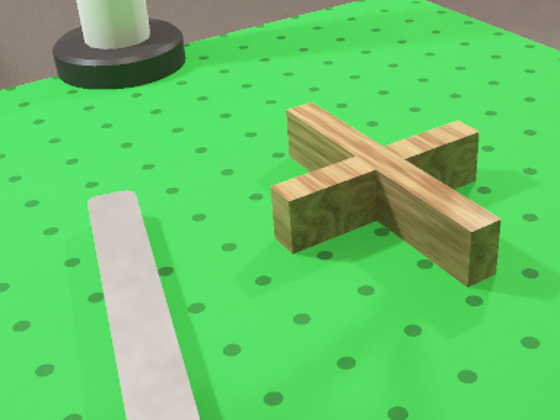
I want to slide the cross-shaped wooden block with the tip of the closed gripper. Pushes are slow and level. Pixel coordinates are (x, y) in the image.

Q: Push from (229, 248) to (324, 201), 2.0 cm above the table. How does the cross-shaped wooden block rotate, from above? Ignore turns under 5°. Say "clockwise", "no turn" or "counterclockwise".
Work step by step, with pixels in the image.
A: In the image, it goes mostly right.
The center of mass is at (379, 183). Projected to the push's height, it's at (379, 172).
The push's line passes through the center of mass.
Pushing right, through the center of mass, slides it with almost no turn.
Answer: no turn
